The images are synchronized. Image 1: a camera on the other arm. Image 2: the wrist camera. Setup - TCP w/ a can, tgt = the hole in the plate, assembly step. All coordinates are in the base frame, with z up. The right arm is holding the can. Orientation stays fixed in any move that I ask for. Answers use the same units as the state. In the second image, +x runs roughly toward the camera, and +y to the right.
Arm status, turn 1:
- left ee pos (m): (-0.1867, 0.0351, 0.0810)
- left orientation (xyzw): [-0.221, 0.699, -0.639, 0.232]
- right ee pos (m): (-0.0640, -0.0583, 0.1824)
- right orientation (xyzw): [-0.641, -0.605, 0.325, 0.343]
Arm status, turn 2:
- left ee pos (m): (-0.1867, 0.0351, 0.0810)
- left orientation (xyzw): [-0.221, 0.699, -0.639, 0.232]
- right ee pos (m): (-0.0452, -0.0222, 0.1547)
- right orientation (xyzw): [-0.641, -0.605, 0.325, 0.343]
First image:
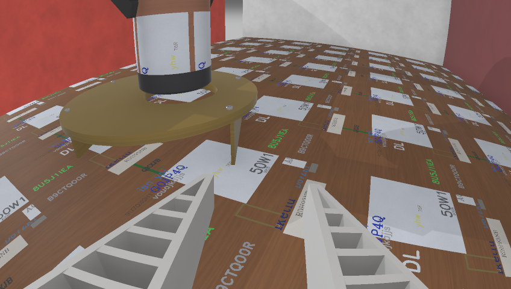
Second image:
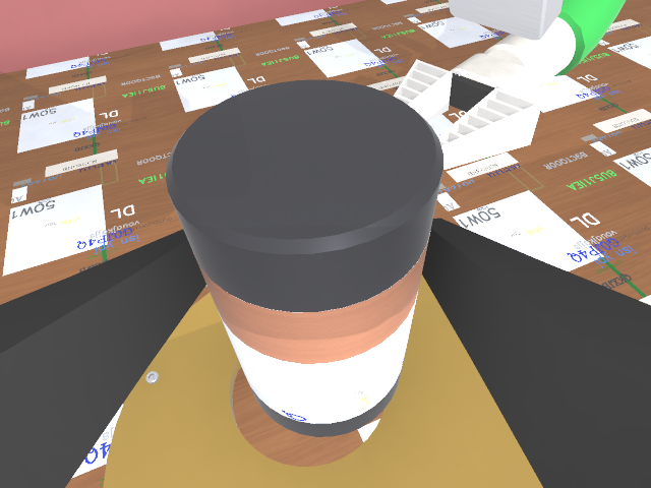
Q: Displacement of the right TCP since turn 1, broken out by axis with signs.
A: (0.0188, 0.0361, -0.0277)

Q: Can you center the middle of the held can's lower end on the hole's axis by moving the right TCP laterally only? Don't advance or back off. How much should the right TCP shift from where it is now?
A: (0.0046, -0.0076, 0.0000)
